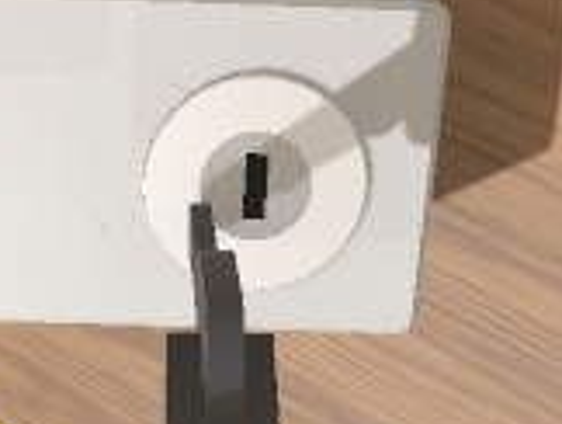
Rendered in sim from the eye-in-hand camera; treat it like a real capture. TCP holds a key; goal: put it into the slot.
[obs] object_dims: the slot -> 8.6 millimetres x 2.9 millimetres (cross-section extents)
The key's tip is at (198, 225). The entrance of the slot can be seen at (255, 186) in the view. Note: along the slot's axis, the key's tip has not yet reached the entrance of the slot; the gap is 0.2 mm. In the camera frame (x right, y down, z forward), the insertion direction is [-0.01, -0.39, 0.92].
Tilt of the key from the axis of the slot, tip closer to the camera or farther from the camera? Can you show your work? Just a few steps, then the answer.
Tip at (198, 225)
50 mm back along its center line: (222, 407)
If it were straight, that would be at (218, 387)
The difference has a component of 20.7 px farther from the camera
At about 9.3 px/mm, that's 20.7 / 9.3 = 2.2 mm
Its tail end leans asin(2.2 / 50) = 3° that way, so its tip points closer to the camera
Answer: closer

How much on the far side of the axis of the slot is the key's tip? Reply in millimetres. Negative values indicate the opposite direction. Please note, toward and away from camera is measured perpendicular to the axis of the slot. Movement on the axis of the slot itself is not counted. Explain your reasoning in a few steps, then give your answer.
Tip at (198, 225), slot at (255, 186)
Gap along the axis ≈ 0.2 mm
Pushed straight in, it lands at (198, 224)
Its miss has a component of 26.3 px farther from the camera
Scale that way ≈ 7.54 px/mm
Offset = 26.3 / 7.54 = 3.5 mm
Answer: 3.5
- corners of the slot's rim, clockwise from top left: (246, 153), (269, 154), (264, 219), (242, 218)
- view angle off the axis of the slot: 18 deg
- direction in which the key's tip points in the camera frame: [-0.02, -0.43, 0.90]
